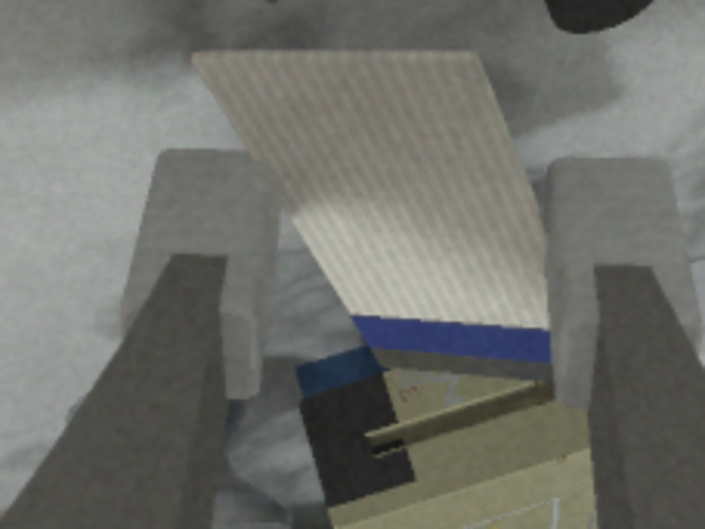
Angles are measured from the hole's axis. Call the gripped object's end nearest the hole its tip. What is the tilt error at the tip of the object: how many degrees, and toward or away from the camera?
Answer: 9.0° toward the camera
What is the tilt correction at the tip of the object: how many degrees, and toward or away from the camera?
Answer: 9.0° away from the camera
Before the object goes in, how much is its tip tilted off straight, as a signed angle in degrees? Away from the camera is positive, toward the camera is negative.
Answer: -9.0°
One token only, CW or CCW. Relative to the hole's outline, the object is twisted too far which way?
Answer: CW
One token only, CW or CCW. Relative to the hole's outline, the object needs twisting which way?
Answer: CCW
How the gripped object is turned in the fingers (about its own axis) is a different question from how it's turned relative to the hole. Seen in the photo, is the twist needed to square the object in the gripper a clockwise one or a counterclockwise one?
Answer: It's a counterclockwise twist.
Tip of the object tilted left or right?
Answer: Right
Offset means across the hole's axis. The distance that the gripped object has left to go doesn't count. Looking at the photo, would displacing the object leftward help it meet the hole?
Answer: Yes
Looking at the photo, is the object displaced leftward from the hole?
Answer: No
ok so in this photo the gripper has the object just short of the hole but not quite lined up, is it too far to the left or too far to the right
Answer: too far to the right
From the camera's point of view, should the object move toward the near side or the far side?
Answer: Toward the far side.
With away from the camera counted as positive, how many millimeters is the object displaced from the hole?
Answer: -1 mm
